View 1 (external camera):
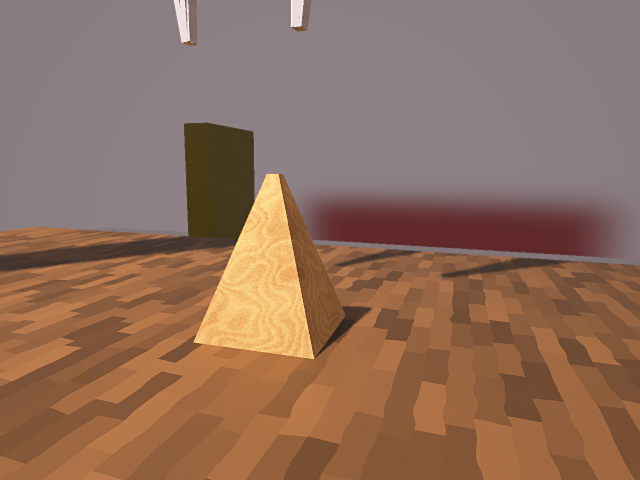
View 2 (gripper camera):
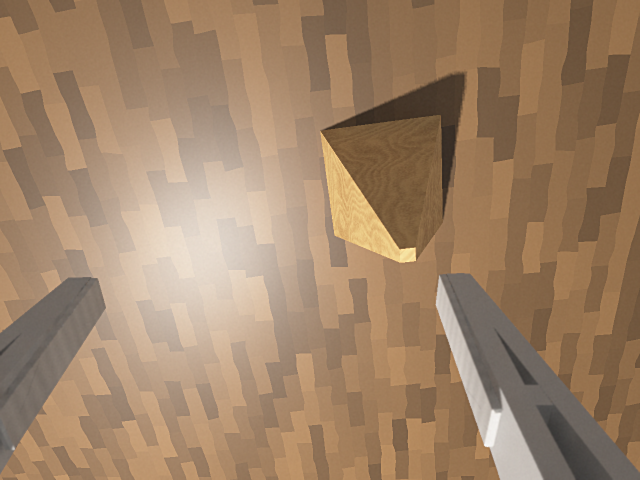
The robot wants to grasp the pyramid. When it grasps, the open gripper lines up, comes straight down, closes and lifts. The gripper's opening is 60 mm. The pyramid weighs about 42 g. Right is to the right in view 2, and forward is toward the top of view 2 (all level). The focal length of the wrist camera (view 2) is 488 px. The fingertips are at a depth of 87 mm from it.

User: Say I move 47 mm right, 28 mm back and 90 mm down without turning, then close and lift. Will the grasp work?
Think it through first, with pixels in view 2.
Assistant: Open fingertips: (342, 216) and (505, 214)
Their height above the table: 47 mm
Way in: clear.
The fingers overlap it by 22 mm from their tips.
Width at the pads: 20 mm
Once gripped, the pads press on it about 20° from head-on.
Weight: about 42 g
Center of mass: (389, 195), 4 mm horizontally from the middle of where it's gripped
The pads can hold that.
Answer: Yes
